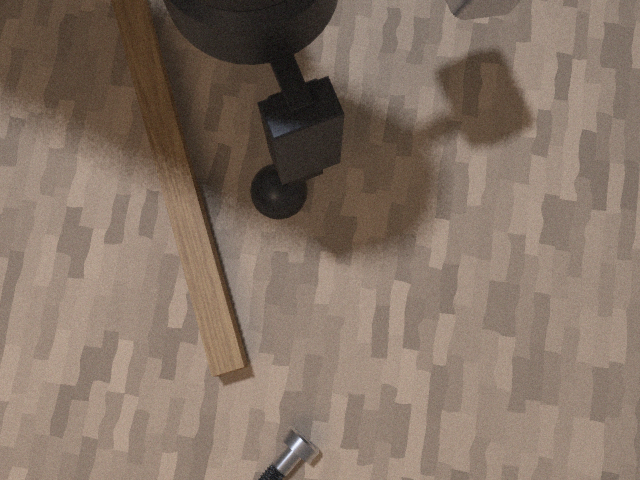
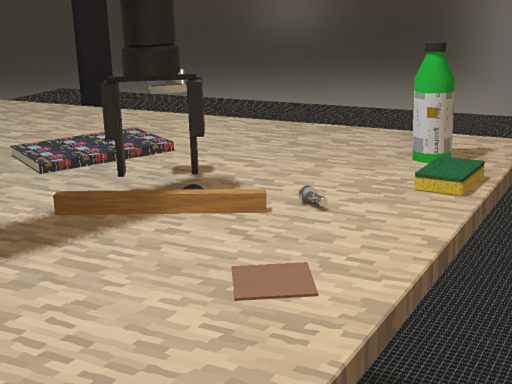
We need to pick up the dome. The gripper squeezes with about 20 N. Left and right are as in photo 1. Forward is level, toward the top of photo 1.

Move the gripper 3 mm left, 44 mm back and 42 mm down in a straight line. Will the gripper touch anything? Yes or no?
Yes
